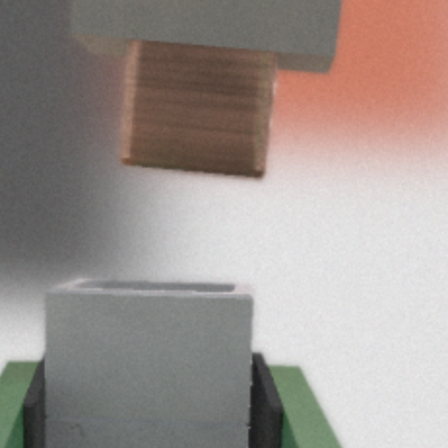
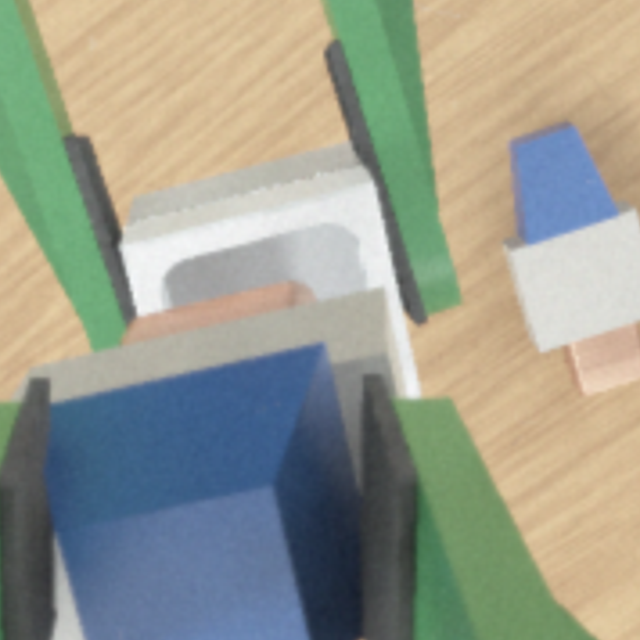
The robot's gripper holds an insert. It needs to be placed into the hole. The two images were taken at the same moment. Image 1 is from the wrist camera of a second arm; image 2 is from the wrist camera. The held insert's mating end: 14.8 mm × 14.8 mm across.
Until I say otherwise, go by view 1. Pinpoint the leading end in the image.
(194, 174)

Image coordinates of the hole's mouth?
(157, 285)

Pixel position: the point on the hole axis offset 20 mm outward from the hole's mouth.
(162, 84)

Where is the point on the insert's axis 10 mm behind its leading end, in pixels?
(204, 71)

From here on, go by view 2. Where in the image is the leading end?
(237, 390)

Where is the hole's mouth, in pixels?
(276, 340)

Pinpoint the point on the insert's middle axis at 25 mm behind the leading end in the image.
(218, 477)

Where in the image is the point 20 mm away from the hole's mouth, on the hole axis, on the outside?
(284, 392)

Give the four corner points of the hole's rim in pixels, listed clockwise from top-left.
(152, 266), (353, 215), (398, 412), (202, 461)

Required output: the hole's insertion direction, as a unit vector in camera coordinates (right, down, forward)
[0.03, -0.33, 0.95]

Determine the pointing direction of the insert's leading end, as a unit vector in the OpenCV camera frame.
[0.10, -0.34, 0.93]

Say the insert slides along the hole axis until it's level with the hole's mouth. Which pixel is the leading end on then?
(236, 360)

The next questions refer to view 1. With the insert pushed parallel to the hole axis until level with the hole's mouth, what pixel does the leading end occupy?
(191, 286)

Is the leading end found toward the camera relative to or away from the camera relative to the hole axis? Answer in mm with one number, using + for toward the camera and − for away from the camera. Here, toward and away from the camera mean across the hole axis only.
-1

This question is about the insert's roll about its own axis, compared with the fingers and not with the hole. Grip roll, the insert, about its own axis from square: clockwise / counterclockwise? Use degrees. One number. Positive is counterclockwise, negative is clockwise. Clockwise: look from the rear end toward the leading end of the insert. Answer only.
+13

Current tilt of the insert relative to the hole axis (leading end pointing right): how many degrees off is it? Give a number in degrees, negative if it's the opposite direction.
-4

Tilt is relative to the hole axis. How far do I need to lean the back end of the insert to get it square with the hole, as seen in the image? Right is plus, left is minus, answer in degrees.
-4°

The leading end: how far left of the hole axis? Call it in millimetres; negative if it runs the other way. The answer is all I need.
-4

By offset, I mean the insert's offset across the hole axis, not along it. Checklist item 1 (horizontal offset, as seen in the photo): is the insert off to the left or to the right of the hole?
Right
